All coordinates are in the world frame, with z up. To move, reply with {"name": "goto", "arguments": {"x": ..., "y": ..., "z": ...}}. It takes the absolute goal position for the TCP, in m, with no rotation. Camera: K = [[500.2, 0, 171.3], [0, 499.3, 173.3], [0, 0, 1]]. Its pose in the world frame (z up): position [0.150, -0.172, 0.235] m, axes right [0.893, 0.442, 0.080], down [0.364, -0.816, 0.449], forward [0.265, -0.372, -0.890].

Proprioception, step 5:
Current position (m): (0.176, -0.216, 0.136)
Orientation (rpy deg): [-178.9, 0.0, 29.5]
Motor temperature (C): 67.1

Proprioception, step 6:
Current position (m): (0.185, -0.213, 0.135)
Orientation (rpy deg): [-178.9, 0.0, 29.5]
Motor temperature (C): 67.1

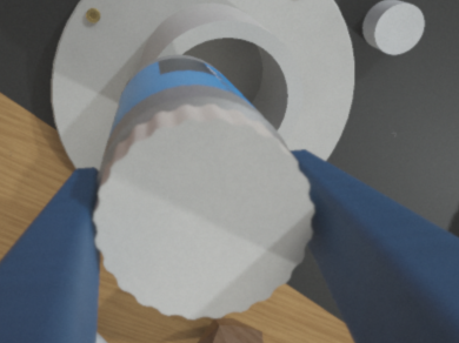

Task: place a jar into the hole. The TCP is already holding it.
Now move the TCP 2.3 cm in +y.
{"name": "goto", "arguments": {"x": 0.185, "y": -0.190, "z": 0.135}}
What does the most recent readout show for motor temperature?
67.1 C
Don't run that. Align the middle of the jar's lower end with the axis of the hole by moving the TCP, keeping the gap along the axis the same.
{"name": "goto", "arguments": {"x": 0.203, "y": -0.206, "z": 0.135}}
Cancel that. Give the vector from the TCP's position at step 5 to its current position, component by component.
(0.009, 0.003, -0.001)
